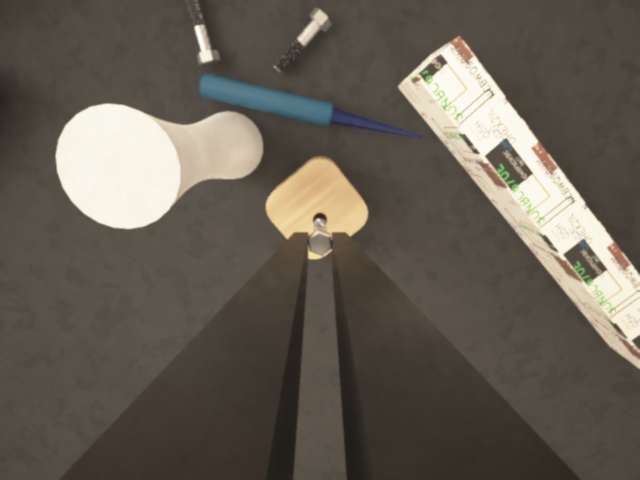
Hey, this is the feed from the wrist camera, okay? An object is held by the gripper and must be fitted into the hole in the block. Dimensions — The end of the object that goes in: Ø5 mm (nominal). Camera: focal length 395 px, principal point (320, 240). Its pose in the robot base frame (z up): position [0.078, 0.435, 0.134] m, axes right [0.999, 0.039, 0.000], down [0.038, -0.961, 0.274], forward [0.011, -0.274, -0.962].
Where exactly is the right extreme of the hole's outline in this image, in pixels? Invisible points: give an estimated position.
(327, 219)
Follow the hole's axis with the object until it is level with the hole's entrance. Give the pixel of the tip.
(320, 219)
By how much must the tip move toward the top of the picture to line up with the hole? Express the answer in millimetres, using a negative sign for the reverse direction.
0.0
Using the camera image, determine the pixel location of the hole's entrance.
(320, 219)
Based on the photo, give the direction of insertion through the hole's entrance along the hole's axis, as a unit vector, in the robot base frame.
[0.00, 0.00, -1.00]
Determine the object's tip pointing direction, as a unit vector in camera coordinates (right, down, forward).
[0.00, -0.27, 0.96]
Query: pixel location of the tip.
(320, 224)
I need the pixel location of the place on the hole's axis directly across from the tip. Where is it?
(320, 224)
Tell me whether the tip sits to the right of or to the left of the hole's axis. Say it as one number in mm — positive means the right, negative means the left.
0.0
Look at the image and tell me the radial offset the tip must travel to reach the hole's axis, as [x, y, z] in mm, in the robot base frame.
[0.0, 0.0, 0.0]
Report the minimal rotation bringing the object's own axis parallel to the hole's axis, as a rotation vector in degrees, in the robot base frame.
[0, 0, 0]
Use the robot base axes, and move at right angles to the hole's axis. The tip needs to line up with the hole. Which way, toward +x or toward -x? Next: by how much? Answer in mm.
0.0 mm
